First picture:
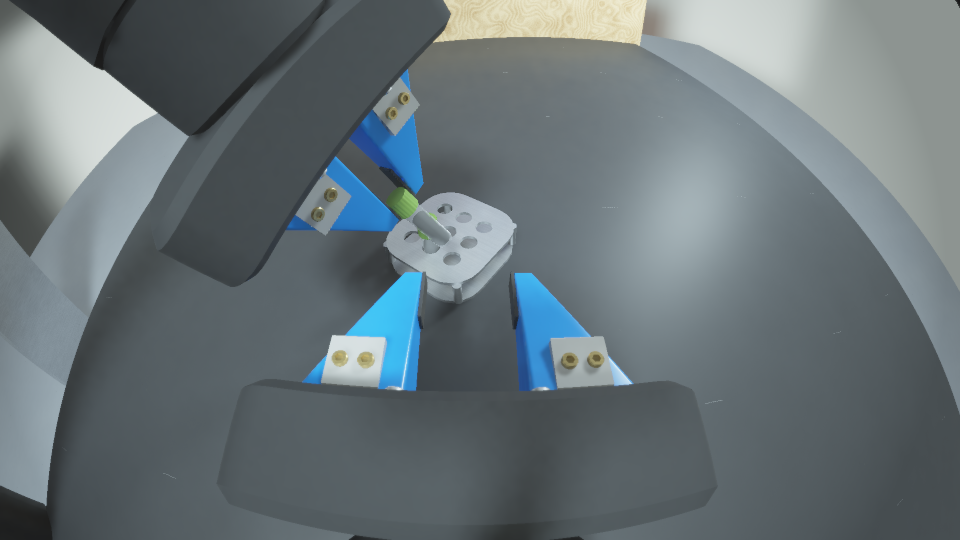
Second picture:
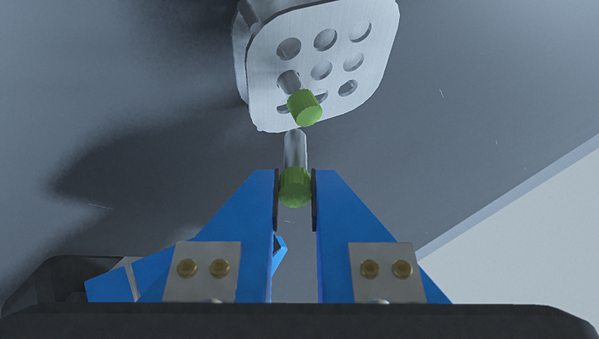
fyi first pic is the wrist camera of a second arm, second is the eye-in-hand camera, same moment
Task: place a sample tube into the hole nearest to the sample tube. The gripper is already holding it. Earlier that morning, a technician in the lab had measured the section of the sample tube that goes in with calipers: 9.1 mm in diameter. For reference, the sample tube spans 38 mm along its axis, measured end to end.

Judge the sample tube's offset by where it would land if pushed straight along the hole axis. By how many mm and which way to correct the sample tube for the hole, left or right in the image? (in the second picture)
3 mm right
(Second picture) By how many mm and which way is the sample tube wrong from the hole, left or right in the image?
3 mm left
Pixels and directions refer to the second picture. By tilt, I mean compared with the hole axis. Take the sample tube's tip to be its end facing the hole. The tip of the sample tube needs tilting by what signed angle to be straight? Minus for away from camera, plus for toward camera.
+28°
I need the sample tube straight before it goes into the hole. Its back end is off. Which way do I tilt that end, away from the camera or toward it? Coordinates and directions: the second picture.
Away from the camera.
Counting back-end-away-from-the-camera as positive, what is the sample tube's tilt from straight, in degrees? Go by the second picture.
-28 degrees
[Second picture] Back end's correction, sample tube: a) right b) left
a
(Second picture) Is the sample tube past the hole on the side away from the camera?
No
